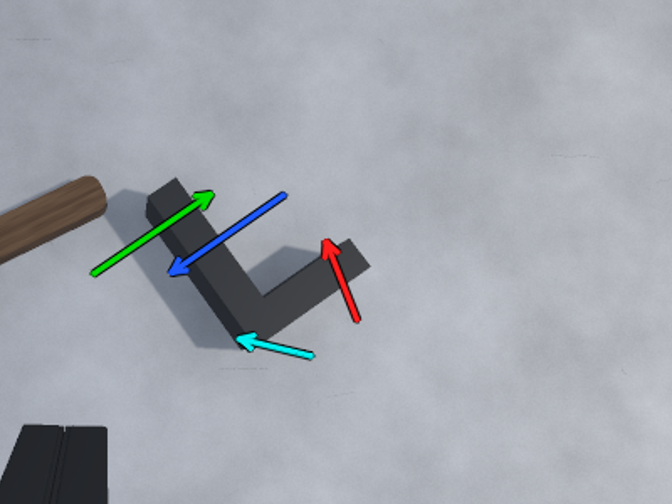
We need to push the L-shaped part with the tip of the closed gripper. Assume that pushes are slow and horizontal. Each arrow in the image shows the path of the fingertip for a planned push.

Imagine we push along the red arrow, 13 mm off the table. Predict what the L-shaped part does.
It slides, and turns counterclockwise by about 30° (seen from above).
